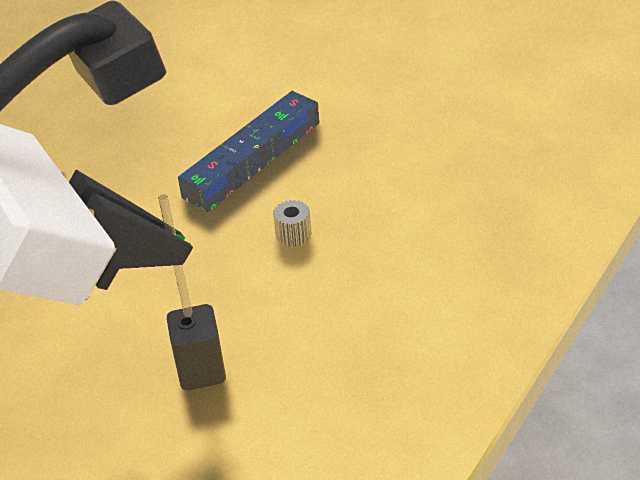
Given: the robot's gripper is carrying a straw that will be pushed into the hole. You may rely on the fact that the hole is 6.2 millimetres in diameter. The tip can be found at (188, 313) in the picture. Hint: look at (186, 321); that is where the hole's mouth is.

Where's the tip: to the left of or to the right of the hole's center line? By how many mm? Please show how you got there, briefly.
Tip at (188, 313), hole at (186, 321)
Gap along the axis ≈ 11.0 mm
Pushed straight in, it lands at (191, 327)
Its miss has a component of 3.5 px to the right
Scale that way ≈ 1.84 px/mm
Offset = 3.5 / 1.84 = 1.9 mm
Answer: Right, 1.9 mm
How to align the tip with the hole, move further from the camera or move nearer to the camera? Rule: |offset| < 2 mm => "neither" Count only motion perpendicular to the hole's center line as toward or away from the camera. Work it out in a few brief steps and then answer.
Tip at (188, 313), hole at (186, 321)
Gap along the axis ≈ 11.0 mm
Pushed straight in, it lands at (191, 327)
Its miss has a component of 6.6 px nearer to the camera
Scale that way ≈ 1.34 px/mm
Offset = 6.6 / 1.34 = 4.9 mm
Answer: Further
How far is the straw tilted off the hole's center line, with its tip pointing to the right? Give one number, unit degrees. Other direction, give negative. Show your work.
Tip at (188, 313)
50 mm back along its center line: (173, 245)
If it were straight, that would be at (175, 247)
The difference has a component of 1.1 px to the left
At about 1.98 px/mm, that's 1.1 / 1.98 = 0.6 mm
Its back end leans asin(0.6 / 50) = 1° that way, so its tip points to the right
Answer: +1
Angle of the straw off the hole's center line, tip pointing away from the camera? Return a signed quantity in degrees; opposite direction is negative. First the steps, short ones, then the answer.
Tip at (188, 313)
50 mm back along its center line: (173, 245)
If it were straight, that would be at (175, 247)
The difference has a component of 2.6 px further from the camera
At about 1.34 px/mm, that's 2.6 / 1.34 = 1.9 mm
Its back end leans asin(1.9 / 50) = 2° that way, so its tip points nearer to the camera
Answer: -2
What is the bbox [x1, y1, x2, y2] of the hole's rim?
[180, 317, 191, 325]
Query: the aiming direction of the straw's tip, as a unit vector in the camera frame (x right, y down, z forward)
[0.07, 0.74, 0.67]
